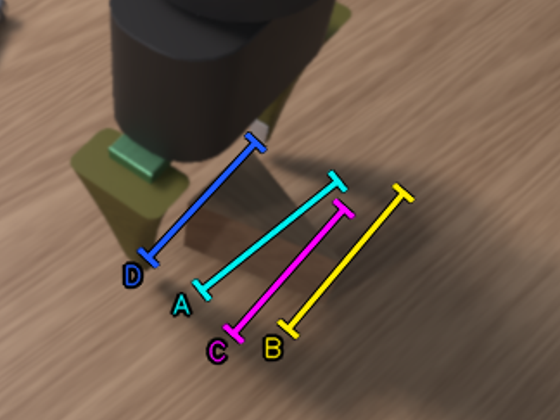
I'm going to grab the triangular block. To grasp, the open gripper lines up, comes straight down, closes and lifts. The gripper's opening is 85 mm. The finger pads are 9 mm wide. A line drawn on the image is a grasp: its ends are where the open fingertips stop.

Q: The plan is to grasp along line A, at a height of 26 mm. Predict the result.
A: It's held firmly, and lifts cleanly.
